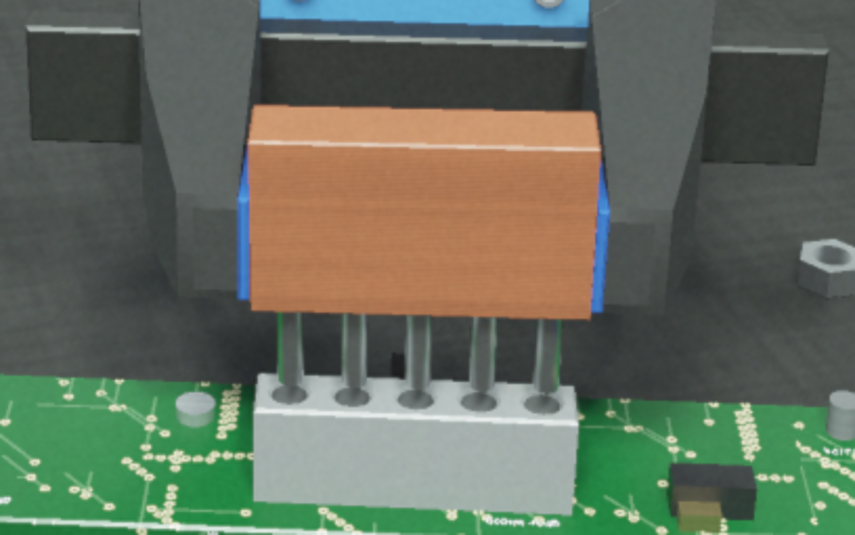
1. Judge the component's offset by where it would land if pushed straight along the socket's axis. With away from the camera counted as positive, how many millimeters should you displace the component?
1.2 mm
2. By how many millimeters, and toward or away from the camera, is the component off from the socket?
1.2 mm toward the camera.
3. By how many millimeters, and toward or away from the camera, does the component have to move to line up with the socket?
1.2 mm away from the camera.
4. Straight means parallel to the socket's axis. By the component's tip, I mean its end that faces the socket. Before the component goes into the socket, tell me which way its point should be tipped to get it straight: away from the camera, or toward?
Toward
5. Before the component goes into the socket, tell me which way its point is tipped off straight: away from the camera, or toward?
Away
